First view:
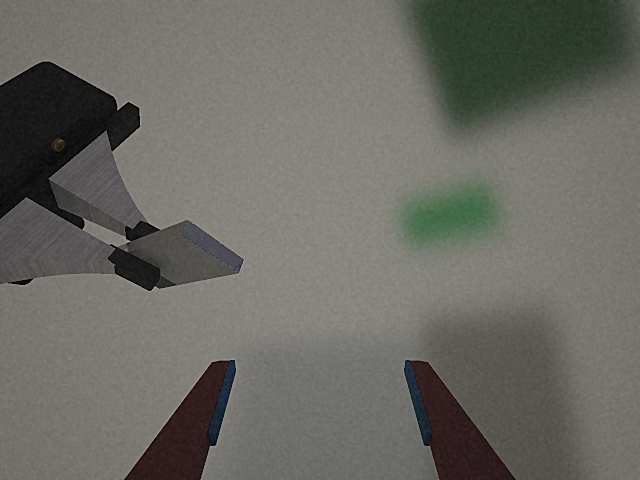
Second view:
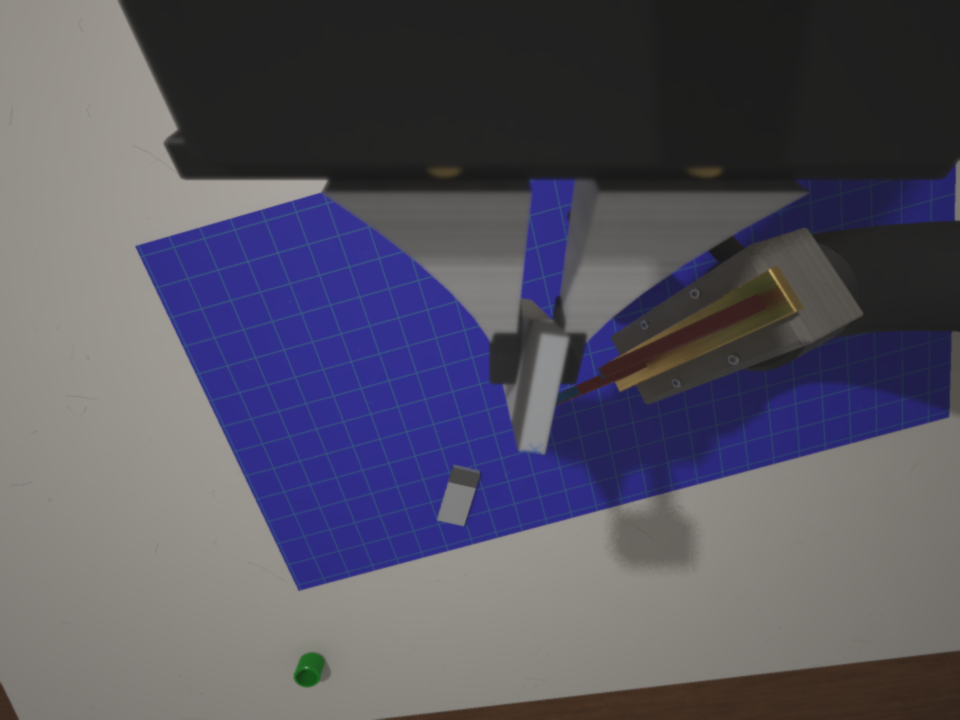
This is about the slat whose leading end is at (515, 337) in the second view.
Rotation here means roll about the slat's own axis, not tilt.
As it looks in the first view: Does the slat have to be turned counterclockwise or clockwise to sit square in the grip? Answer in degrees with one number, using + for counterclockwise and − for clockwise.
-9
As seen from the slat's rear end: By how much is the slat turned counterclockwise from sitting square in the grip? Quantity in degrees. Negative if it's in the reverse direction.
-9
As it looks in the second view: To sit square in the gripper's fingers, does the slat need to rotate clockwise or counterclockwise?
counterclockwise
